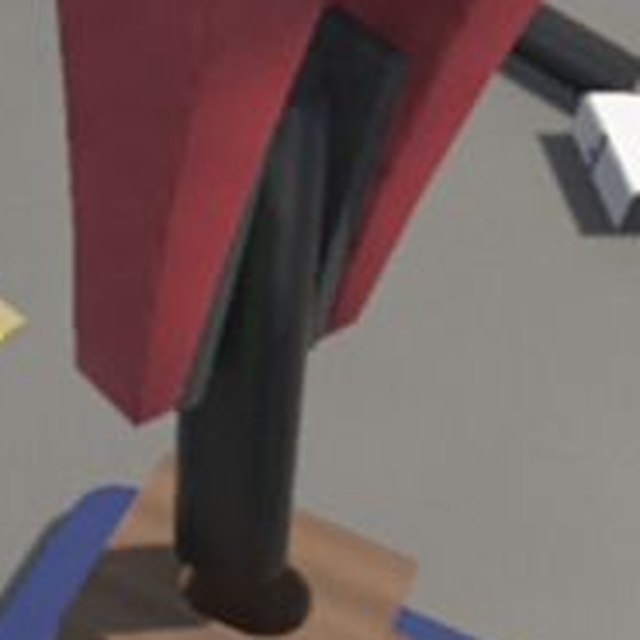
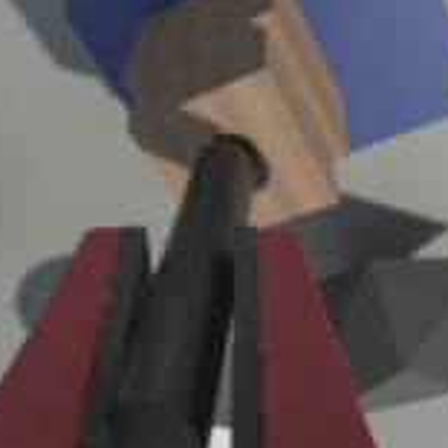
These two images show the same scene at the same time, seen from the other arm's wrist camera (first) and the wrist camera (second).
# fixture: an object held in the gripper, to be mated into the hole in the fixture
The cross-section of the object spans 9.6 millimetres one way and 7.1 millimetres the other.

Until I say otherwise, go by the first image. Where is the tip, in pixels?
(230, 548)
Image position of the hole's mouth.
(244, 588)
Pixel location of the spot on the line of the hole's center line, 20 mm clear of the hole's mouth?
(297, 422)
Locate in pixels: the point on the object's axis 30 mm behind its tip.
(248, 246)
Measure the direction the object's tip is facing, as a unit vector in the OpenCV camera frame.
[0.04, 0.69, 0.72]
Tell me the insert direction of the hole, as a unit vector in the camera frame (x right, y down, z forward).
[-0.10, 0.63, 0.77]
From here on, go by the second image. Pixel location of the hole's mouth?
(233, 166)
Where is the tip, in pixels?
(225, 171)
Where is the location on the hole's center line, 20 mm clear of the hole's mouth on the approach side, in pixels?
(225, 271)
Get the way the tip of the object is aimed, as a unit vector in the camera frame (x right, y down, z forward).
[0.20, -0.43, 0.88]
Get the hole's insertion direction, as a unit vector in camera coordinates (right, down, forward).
[0.13, -0.56, 0.82]
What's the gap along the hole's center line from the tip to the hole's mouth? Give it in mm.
4 mm
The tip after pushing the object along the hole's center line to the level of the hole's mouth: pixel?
(226, 154)
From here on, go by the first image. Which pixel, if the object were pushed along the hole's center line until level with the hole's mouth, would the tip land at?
(221, 577)
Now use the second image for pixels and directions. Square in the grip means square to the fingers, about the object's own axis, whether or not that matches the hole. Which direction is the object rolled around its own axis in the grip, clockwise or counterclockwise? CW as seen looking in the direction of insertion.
Counterclockwise
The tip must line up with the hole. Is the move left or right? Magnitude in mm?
Right, 1 mm
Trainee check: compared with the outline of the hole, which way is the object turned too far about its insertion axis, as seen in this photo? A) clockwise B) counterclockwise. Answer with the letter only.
A
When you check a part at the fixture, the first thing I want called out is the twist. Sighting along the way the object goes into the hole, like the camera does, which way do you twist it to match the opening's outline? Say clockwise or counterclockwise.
counterclockwise
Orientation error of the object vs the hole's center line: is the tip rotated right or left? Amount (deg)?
Right, 4 degrees
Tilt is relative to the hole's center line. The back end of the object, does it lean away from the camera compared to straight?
No
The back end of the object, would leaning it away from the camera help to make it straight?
Yes
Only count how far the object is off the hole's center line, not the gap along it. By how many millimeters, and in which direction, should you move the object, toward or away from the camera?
2 mm away from the camera
